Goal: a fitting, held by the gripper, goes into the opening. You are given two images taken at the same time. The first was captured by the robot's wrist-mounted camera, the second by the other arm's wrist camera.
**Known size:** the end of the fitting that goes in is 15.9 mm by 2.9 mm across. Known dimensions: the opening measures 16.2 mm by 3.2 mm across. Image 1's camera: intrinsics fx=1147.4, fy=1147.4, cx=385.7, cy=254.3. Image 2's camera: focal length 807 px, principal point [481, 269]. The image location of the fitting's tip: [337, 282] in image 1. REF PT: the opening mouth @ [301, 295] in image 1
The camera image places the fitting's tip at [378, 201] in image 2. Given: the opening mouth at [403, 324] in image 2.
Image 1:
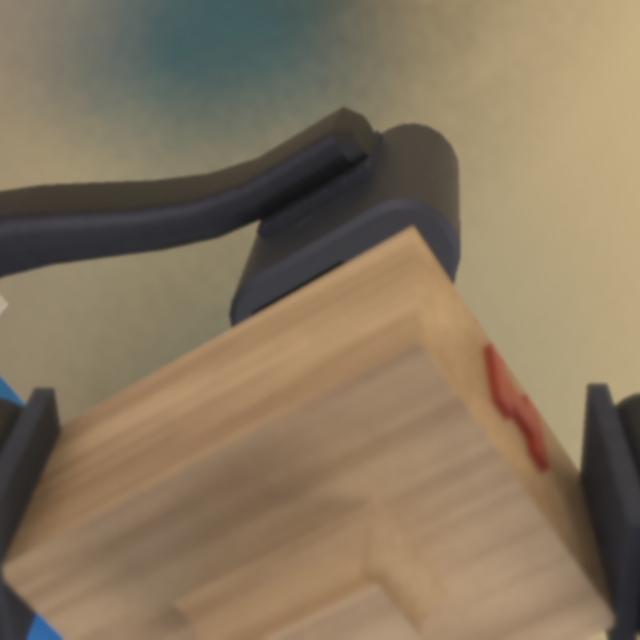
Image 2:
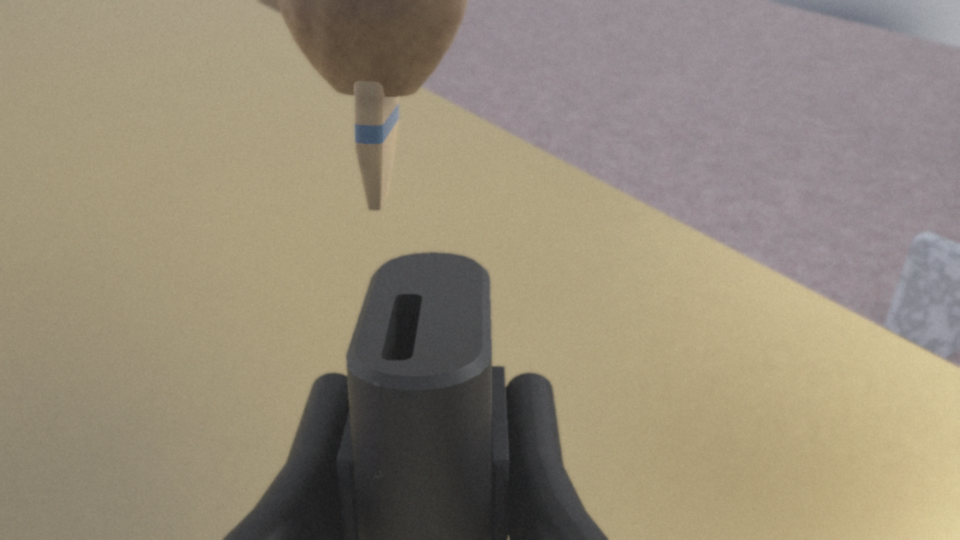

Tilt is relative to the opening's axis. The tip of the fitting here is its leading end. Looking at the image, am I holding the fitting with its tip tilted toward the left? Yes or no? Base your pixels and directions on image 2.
Yes

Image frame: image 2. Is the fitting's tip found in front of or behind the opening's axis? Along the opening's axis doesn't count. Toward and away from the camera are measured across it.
behind

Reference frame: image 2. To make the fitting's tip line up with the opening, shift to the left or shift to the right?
right

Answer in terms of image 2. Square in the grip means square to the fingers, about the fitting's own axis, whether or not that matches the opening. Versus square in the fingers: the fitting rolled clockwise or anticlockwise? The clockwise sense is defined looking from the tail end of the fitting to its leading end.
anticlockwise

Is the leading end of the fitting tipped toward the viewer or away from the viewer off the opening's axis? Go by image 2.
toward

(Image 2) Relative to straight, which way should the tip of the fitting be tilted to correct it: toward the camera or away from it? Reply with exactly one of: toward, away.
away

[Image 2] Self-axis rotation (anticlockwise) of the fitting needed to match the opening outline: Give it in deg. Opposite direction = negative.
1
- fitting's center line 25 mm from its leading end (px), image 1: [328, 391]
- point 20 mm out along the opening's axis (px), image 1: [282, 371]
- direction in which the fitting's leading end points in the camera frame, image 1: [0.00, -0.44, 0.90]
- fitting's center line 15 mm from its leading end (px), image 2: [378, 66]
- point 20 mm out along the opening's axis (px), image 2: [395, 144]
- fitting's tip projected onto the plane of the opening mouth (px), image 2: [383, 290]
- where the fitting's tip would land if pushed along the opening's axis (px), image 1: [344, 245]

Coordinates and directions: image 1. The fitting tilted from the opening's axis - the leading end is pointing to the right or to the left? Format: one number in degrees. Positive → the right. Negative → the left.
-3
